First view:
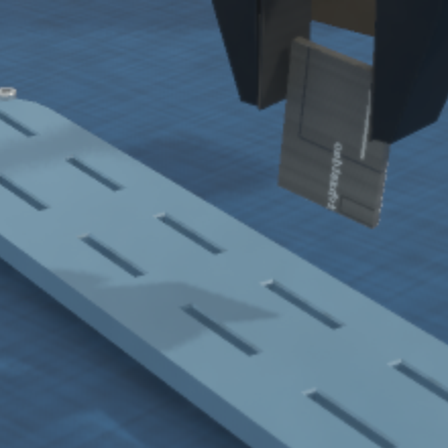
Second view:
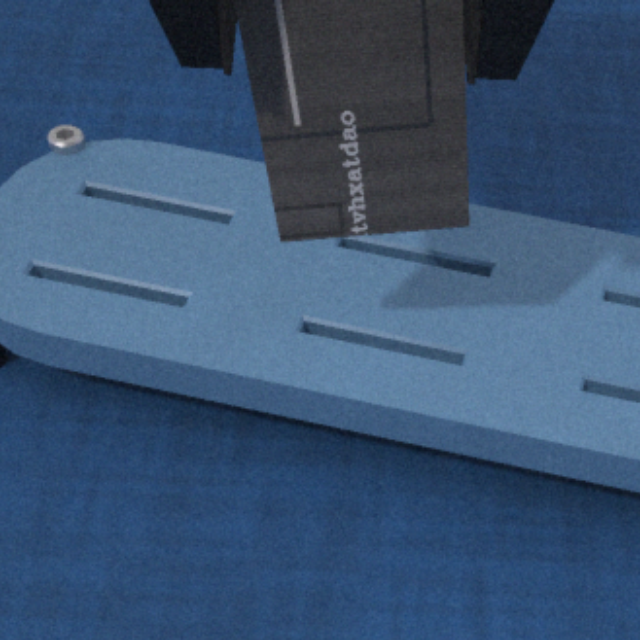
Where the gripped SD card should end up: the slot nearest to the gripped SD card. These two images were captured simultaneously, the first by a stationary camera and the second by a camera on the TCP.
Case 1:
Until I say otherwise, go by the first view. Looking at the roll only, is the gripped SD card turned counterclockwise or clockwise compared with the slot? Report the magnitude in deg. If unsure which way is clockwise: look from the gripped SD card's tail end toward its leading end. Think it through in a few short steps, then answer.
Across its leading end, its midline runs from (280, 184) to (375, 228)
Matched to the slot, that would run from (291, 179) to (363, 233)
So it's rolled about 16° counterclockwise
Answer: counterclockwise, 16°
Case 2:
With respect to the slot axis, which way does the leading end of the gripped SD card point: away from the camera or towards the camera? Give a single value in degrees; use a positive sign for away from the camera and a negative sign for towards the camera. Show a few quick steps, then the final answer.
Leading end at (326, 205)
30 mm back along its center line: (344, 67)
If it were straight, that would be at (336, 59)
The difference has a component of 6.5 px towards the camera
At about 1.75 px/mm, that's 6.5 / 1.75 = 3.7 mm
Its tail end leans asin(3.7 / 30) = 7° that way, so its leading end points away from the camera
Answer: 7
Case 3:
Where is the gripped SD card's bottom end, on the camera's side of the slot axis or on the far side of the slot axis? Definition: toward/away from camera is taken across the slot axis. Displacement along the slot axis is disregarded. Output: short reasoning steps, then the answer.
The first view: leading end at (326, 205), slot at (302, 303)
The second view: leading end at (374, 230), slot at (382, 340)
Let g be the gap along the axis, d the offset away from the first view's camera, and s the offset to the right in the first view
s ≈ 3.8 mm
In the first view it looks 19.7 mm out along the axis: 0.89 g + 0.45 d = 19.7
In the second view it looks 12.9 mm out along the axis: 0.77 g - 0.5 d - 0.39 s = 12.9
Solving: g = 20.6 mm, d = 3.0 mm
Answer: far side
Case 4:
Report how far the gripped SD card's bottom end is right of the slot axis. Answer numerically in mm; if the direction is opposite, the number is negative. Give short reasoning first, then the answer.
Leading end at (326, 205), slot at (302, 303)
Gap along the axis ≈ 20.6 mm
Pushed straight in, it lands at (321, 298)
Its miss has a component of 18.6 px right
Scale that way ≈ 4.85 px/mm
Offset = 18.6 / 4.85 = 3.8 mm
Answer: 3.8
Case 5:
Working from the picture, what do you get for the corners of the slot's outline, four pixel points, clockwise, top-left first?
(262, 283), (272, 280), (343, 324), (333, 328)
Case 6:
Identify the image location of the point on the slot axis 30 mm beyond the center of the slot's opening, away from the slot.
(309, 166)
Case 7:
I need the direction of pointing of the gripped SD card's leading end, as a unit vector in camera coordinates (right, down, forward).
[-0.01, 0.74, 0.68]
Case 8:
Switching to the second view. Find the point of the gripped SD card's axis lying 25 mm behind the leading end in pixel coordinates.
(350, 6)
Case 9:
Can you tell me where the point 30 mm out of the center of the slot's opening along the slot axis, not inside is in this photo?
(386, 136)
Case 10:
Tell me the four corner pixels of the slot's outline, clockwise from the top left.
(304, 318), (465, 351), (461, 363), (299, 329)
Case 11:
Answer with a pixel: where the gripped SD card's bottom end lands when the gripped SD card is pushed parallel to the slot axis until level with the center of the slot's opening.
(373, 362)
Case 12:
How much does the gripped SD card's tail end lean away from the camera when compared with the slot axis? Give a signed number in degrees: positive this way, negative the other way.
4
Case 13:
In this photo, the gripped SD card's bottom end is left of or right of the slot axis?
left
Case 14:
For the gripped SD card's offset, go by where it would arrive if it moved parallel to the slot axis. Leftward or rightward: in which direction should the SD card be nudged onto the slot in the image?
Rightward
